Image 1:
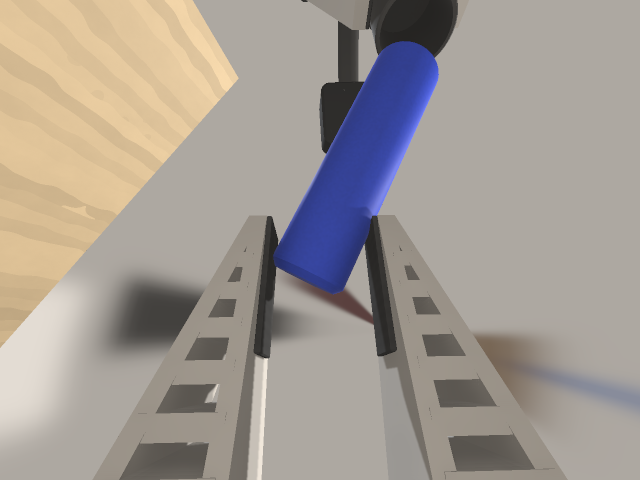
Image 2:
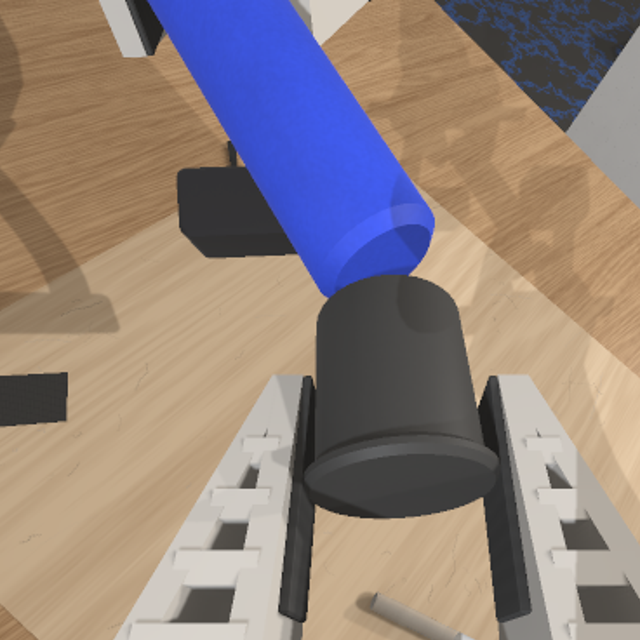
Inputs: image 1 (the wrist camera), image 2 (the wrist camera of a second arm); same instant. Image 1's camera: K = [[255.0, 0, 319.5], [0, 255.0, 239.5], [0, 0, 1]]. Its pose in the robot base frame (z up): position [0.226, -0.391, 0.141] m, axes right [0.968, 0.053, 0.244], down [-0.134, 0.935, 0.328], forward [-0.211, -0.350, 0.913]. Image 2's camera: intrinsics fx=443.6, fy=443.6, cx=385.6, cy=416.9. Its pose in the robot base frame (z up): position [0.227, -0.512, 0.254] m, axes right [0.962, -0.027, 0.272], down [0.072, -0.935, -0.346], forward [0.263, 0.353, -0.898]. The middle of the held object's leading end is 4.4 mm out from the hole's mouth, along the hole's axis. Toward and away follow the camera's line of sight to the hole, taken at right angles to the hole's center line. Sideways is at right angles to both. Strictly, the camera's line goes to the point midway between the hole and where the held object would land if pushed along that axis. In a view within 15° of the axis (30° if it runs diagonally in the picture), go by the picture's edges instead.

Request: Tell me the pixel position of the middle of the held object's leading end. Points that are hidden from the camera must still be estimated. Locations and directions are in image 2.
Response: [383, 266]
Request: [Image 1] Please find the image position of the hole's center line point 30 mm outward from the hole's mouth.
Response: [440, 92]
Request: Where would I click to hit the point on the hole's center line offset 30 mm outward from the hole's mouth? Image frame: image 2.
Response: [377, 207]
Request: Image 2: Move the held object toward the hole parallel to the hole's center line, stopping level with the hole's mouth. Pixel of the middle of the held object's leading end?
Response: [385, 287]
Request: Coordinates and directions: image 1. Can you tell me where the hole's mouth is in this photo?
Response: [415, 30]
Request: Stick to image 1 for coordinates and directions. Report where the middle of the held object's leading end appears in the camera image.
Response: [407, 70]
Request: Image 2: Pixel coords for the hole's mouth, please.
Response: [388, 326]
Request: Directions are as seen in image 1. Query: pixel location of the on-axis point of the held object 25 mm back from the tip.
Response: [375, 134]
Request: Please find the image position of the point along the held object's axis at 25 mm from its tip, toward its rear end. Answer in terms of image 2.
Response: [304, 142]
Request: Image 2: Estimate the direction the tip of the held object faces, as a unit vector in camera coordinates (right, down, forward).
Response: [0.50, 0.85, -0.18]
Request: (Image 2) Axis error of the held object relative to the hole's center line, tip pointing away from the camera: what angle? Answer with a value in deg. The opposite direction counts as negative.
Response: 18.3
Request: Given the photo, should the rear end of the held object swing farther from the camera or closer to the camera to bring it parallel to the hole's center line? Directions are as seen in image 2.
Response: Farther
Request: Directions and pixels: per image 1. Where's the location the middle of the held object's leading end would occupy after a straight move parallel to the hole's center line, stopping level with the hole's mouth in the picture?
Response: [404, 62]
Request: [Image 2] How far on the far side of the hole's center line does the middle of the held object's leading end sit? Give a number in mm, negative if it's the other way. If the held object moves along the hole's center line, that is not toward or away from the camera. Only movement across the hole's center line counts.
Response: -8.6
